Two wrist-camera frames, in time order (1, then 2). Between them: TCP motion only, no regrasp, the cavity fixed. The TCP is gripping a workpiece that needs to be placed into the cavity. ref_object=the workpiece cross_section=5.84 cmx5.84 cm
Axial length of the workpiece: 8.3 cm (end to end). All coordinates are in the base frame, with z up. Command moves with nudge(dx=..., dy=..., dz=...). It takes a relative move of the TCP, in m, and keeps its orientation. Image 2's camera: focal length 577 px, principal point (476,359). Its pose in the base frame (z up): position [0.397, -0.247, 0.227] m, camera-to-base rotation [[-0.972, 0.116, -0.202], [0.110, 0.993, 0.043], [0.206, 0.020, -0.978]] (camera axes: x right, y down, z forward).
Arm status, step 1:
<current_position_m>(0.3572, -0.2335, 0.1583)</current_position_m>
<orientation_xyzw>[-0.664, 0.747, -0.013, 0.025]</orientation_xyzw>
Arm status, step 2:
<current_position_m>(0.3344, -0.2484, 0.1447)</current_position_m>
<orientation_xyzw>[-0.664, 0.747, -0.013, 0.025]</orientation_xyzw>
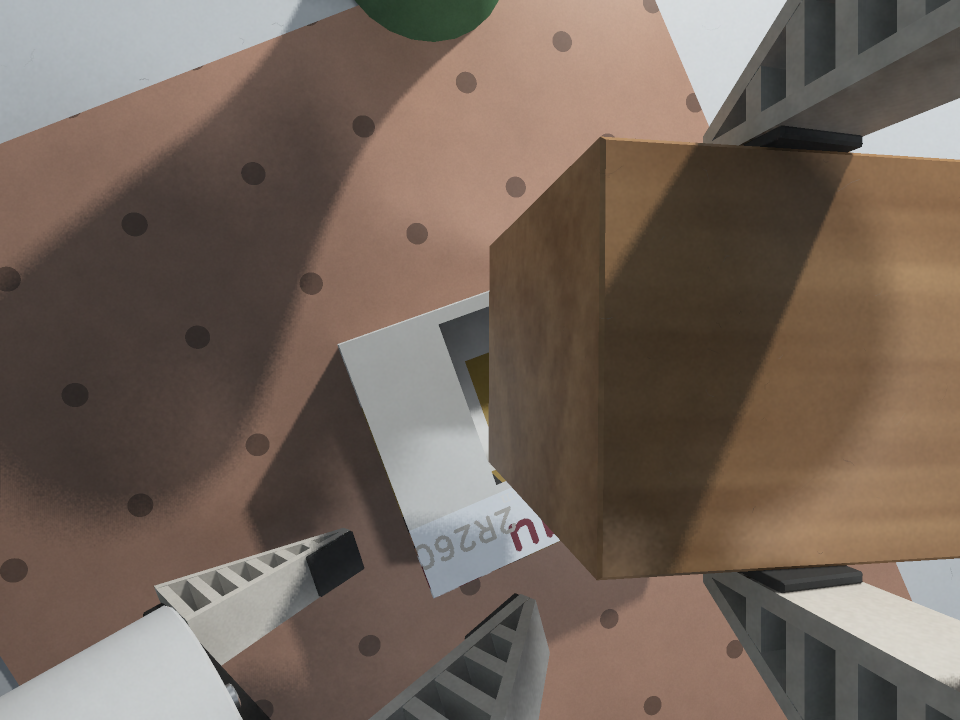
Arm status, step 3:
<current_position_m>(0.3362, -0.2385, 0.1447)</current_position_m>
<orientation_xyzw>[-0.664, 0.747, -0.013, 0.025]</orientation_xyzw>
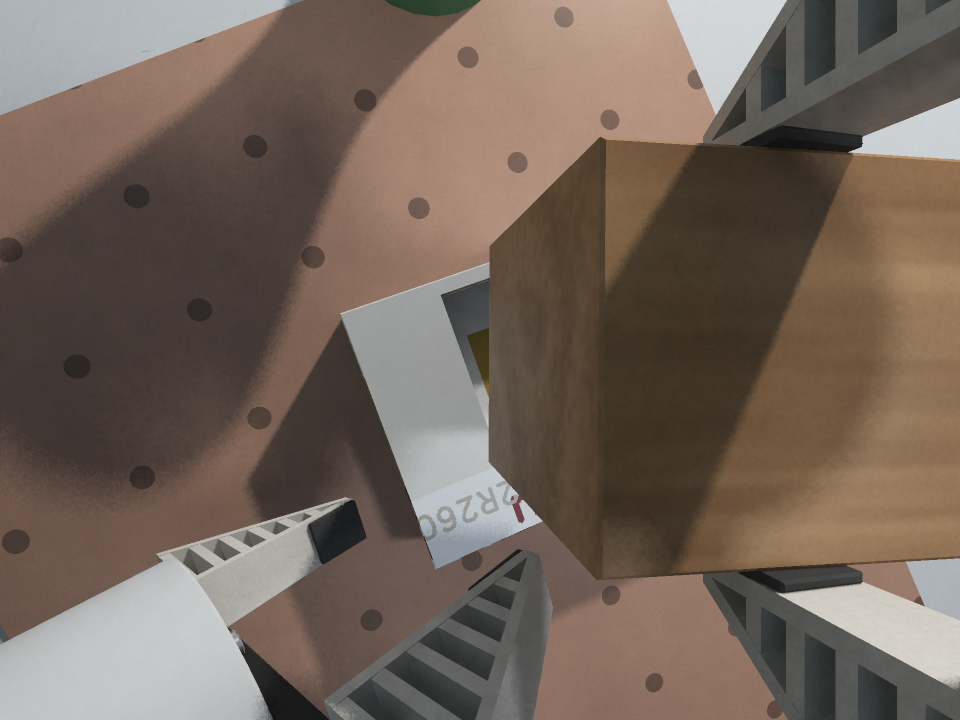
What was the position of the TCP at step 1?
(0.3572, -0.2335, 0.1583)
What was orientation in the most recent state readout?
[-0.664, 0.747, -0.013, 0.025]
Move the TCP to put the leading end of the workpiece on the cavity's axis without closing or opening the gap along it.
nudge(dx=-0.0019, dy=-0.0019, dz=0.0000)
